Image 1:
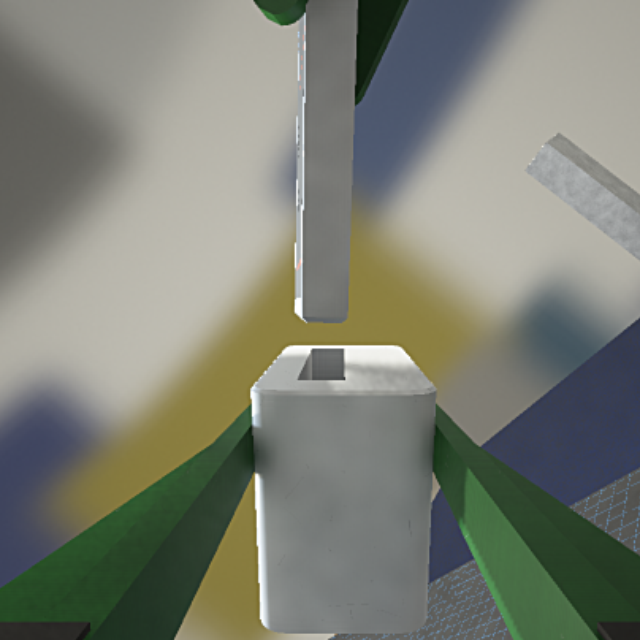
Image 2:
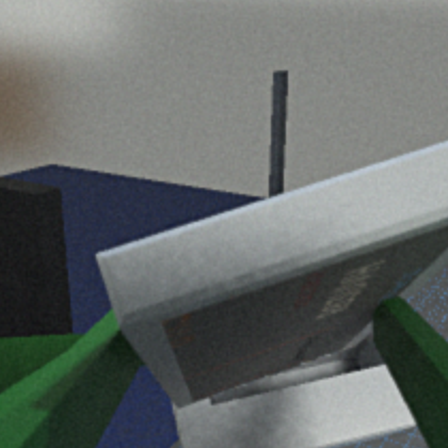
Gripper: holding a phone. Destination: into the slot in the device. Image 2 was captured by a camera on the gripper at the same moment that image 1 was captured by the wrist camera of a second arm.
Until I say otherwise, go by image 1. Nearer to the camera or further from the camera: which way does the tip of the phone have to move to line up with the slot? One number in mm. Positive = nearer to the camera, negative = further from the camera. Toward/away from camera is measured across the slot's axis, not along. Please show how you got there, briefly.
Tip at (316, 319), slot at (325, 361)
Gap along the axis ≈ 12.5 mm
Pushed straight in, it lands at (316, 367)
Its miss has a component of 6.0 px nearer to the camera
Scale that way ≈ 0.6 px/mm
Offset = 6.0 / 0.6 = 10.0 mm
Answer: -10.0
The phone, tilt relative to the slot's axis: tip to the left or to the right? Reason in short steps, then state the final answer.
Tip at (316, 319)
50 mm back along its center line: (320, 105)
If it were straight, that would be at (313, 101)
The difference has a component of 6.9 px to the right
At about 4.27 px/mm, that's 6.9 / 4.27 = 1.6 mm
Its rear end leans asin(1.6 / 50) = 2° that way, so its tip points to the left
Answer: left
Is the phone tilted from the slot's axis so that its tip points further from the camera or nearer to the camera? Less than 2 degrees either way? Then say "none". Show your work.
Tip at (316, 319)
50 mm back along its center line: (320, 105)
If it were straight, that would be at (313, 101)
The difference has a component of 3.3 px further from the camera
At about 1.45 px/mm, that's 3.3 / 1.45 = 2.3 mm
Its rear end leans asin(2.3 / 50) = 3° that way, so its tip points nearer to the camera
Answer: nearer
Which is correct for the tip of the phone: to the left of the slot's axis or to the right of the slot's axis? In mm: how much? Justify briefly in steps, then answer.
Tip at (316, 319), slot at (325, 361)
Gap along the axis ≈ 12.5 mm
Pushed straight in, it lands at (316, 367)
Its miss has a component of 8.7 px to the left
Scale that way ≈ 3.7 px/mm
Offset = 8.7 / 3.7 = 2.4 mm
Answer: left, 2.4 mm
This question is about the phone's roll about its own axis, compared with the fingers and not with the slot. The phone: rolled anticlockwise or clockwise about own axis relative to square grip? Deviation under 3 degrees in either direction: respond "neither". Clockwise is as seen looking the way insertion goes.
anticlockwise
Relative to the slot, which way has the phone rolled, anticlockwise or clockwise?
anticlockwise
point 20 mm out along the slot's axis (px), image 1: (324, 288)
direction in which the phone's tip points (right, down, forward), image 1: [-0.03, 0.98, 0.18]
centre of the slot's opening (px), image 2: (295, 367)
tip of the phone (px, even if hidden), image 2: (262, 362)
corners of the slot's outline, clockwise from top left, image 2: (203, 370), (377, 330), (387, 364), (210, 405)
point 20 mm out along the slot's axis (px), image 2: (299, 355)
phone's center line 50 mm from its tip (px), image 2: (276, 327)
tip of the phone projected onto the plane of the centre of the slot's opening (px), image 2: (261, 368)
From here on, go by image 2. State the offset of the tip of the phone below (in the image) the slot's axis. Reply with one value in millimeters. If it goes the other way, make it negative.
0.5
